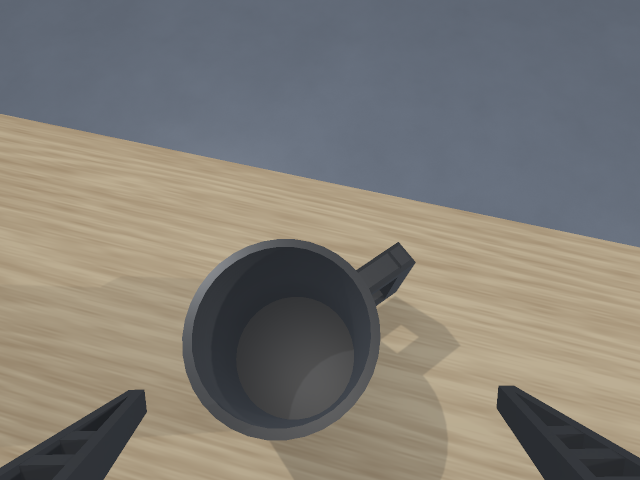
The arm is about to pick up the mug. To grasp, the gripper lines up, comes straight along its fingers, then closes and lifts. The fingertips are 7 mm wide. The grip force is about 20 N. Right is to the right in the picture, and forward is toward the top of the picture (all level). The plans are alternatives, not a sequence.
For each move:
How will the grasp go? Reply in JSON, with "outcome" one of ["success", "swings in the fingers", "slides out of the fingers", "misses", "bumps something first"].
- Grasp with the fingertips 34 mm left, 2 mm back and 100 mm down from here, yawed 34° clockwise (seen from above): {"outcome": "slides out of the fingers"}
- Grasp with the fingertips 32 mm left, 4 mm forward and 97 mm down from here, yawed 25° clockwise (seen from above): {"outcome": "slides out of the fingers"}
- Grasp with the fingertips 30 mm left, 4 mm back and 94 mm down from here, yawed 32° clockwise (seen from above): {"outcome": "slides out of the fingers"}
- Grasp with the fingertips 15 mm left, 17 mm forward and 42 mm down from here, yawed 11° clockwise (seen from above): {"outcome": "success"}
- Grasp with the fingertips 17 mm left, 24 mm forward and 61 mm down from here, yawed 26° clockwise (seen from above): {"outcome": "success"}
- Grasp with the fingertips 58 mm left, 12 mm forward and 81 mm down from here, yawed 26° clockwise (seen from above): {"outcome": "bumps something first"}
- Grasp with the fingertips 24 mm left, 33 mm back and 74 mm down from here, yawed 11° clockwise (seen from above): {"outcome": "misses"}
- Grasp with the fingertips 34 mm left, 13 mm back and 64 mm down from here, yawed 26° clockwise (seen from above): {"outcome": "misses"}
